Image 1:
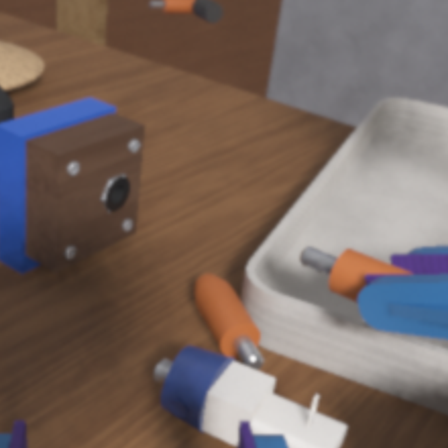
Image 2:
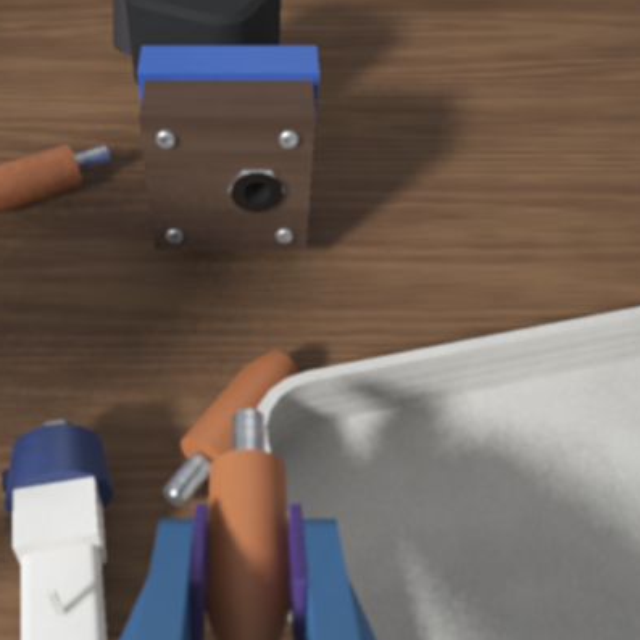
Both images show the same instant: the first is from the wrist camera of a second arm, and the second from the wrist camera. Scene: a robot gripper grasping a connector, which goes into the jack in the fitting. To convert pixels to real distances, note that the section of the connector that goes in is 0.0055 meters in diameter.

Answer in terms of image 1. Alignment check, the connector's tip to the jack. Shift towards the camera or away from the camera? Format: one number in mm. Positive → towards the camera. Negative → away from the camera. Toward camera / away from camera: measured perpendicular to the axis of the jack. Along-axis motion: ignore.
-6

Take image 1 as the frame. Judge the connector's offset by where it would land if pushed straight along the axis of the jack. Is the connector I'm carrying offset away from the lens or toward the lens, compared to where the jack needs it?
It's offset toward the lens.

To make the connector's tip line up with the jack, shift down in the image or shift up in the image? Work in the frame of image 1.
Down

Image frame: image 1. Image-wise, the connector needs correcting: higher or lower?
Lower

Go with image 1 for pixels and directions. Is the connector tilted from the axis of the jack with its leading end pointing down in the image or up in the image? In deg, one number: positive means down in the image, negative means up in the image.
1

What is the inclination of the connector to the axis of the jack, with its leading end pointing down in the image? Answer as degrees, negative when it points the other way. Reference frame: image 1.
1

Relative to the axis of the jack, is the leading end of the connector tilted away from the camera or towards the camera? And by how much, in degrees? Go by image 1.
Away, 1 degree
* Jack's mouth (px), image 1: (117, 194)
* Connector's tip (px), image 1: (303, 254)
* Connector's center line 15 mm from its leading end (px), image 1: (355, 276)
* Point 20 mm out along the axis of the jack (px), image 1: (165, 216)
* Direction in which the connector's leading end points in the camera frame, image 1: [-0.75, -0.35, 0.56]
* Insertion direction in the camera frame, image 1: [-0.75, -0.37, 0.55]
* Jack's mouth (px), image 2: (256, 192)
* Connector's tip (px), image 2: (248, 414)
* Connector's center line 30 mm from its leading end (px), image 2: (248, 584)
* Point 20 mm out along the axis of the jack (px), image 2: (257, 252)
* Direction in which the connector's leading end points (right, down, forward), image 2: [0.00, -0.72, 0.69]
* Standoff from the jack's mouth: 68 mm
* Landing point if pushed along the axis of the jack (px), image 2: (248, 162)
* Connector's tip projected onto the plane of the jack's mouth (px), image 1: (115, 170)
